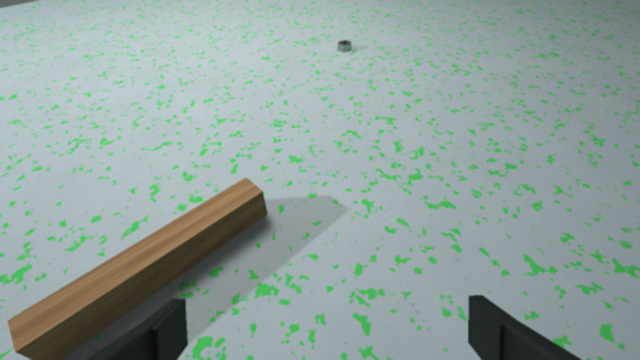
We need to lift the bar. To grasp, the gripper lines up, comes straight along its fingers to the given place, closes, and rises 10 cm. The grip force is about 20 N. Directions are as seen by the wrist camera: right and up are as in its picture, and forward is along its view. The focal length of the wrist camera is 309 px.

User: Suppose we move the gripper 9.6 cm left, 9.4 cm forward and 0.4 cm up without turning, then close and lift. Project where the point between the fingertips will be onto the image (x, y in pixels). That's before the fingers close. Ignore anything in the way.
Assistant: [179, 249]

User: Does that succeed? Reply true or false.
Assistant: true
